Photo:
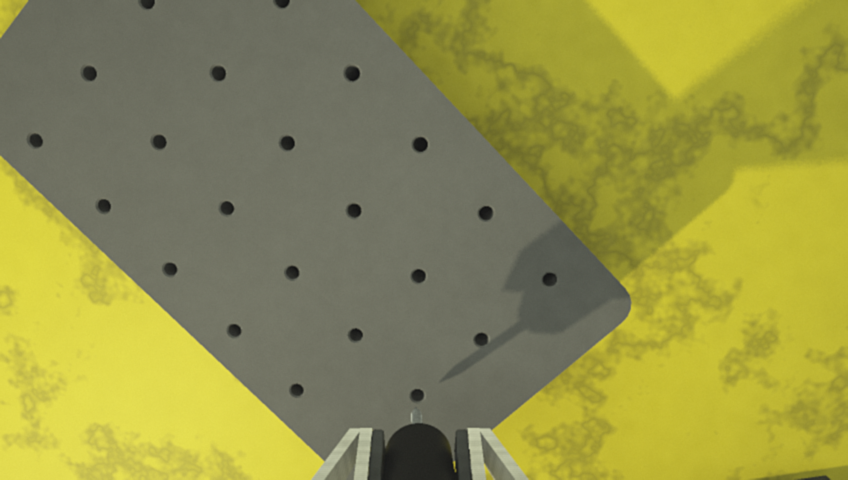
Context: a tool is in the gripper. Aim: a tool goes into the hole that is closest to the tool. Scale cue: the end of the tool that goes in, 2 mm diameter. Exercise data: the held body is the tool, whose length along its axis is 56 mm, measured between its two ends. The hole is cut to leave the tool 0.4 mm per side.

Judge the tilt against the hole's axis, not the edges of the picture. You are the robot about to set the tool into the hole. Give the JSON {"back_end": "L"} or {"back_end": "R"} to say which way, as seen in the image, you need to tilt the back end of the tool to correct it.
{"back_end": "L"}
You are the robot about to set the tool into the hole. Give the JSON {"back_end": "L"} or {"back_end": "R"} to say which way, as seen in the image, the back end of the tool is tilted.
{"back_end": "R"}
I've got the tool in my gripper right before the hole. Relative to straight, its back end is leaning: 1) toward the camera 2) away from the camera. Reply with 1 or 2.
1
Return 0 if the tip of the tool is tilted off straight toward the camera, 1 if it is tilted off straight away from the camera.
1
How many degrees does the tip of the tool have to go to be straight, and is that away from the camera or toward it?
6°, toward the camera
